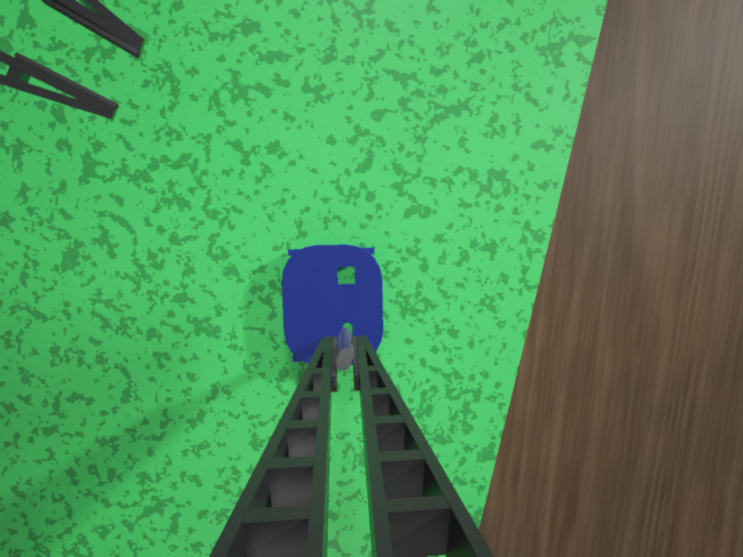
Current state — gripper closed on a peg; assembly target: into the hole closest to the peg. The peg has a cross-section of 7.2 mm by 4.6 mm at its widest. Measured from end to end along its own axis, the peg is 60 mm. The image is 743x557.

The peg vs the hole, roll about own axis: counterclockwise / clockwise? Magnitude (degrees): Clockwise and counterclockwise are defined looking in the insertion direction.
clockwise, 23 deg
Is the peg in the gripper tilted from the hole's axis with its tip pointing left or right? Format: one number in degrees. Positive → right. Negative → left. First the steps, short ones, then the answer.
Tip at (344, 334)
50 mm back along its center line: (344, 353)
If it were straight, that would be at (335, 370)
The difference has a component of 9.4 px right
At about 2.93 px/mm, that's 9.4 / 2.93 = 3.2 mm
Its tail end leans asin(3.2 / 50) = 4° that way, so its tip points left
=> -4
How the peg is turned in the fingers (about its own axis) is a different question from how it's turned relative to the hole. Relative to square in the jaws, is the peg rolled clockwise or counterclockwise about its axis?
clockwise
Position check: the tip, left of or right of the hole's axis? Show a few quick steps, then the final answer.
Tip at (344, 334), hole at (347, 330)
Gap along the axis ≈ 7.4 mm
Pushed straight in, it lands at (345, 330)
Its miss has a component of 2.5 px left
Scale that way ≈ 2.02 px/mm
Offset = 2.5 / 2.02 = 1.2 mm
=> left
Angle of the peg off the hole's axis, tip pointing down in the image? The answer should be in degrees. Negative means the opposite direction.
7
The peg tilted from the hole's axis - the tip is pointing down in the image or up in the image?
down
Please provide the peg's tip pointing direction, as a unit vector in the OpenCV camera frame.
[-0.08, 0.02, 1.00]
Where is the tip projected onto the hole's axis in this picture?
(346, 334)
